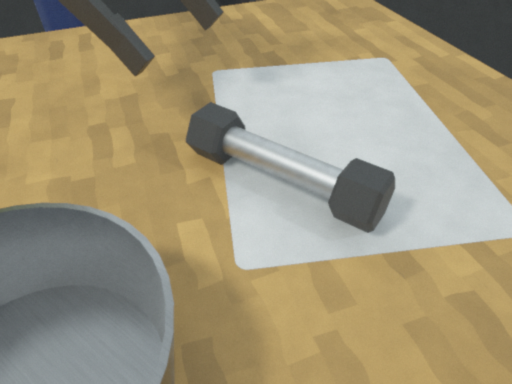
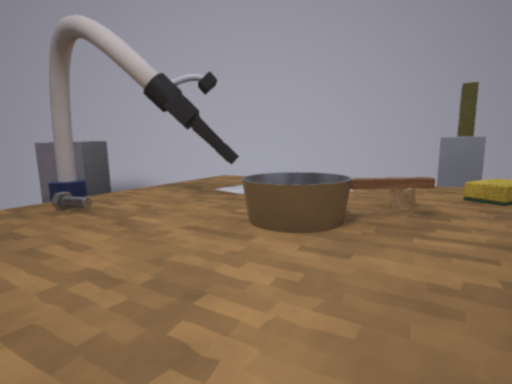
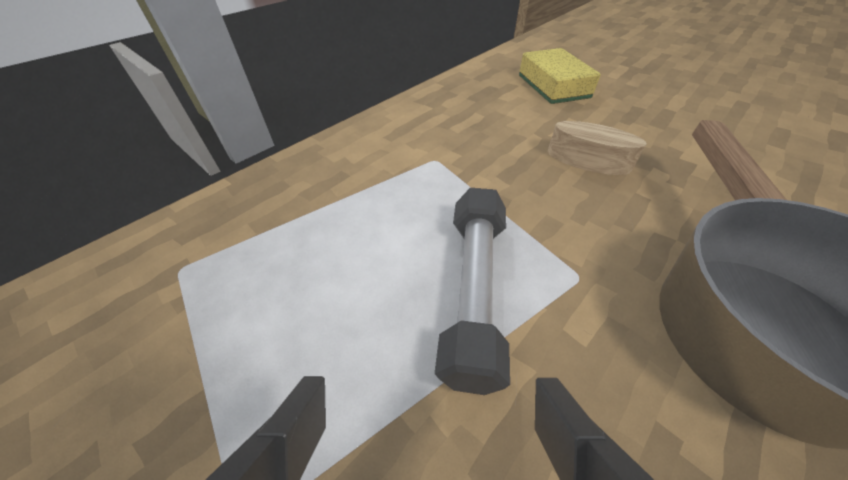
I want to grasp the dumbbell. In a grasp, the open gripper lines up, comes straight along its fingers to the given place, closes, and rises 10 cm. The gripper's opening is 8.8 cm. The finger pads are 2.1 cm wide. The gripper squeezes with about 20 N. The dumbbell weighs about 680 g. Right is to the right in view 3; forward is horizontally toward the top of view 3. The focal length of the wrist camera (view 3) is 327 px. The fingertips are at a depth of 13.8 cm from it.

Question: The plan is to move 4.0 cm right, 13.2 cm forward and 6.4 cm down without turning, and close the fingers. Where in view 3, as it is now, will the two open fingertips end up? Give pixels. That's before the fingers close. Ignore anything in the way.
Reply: (423, 254) and (529, 254)

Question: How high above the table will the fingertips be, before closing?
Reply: 1.6 cm

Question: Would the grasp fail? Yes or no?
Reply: No

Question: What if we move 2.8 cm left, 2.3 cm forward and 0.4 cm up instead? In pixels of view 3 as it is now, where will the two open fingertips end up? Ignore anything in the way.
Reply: (274, 346) and (464, 346)

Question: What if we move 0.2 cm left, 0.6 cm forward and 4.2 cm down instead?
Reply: (343, 413) and (509, 414)
